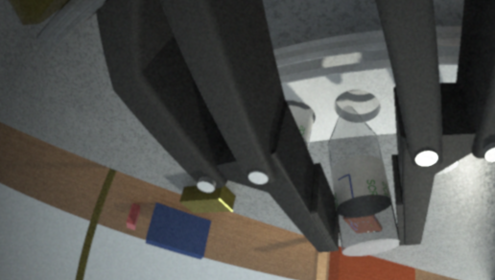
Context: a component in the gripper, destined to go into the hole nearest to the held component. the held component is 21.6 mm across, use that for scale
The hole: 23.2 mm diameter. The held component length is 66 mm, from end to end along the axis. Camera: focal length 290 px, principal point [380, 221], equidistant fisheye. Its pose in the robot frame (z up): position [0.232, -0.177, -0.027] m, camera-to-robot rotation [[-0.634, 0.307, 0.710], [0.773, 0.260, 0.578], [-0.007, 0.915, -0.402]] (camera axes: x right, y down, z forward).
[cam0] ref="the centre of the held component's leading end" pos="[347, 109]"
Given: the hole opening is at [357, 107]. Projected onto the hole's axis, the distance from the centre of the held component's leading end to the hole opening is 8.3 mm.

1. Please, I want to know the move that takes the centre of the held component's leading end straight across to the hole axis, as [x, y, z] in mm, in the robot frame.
[2.7, 7.0, 0.0]
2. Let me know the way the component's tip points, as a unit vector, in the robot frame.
[0.05, -0.20, -0.98]
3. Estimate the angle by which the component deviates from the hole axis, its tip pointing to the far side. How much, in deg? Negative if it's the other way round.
-3
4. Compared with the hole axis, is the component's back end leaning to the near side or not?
no
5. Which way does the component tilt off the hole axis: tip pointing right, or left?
left
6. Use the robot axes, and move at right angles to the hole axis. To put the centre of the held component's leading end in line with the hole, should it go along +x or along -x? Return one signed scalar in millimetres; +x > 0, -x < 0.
2.7
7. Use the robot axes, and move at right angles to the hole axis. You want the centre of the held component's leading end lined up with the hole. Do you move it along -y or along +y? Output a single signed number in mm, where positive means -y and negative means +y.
-7.0
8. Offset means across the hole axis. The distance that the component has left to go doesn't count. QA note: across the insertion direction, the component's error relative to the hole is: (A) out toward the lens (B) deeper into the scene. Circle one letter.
A
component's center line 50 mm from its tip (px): [364, 208]
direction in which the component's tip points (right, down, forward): [-0.18, -0.93, 0.31]
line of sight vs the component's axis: 49°
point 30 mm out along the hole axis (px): [353, 154]
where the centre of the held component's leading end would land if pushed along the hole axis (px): [348, 97]
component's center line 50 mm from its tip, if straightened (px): [338, 206]
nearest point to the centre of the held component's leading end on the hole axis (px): [356, 118]
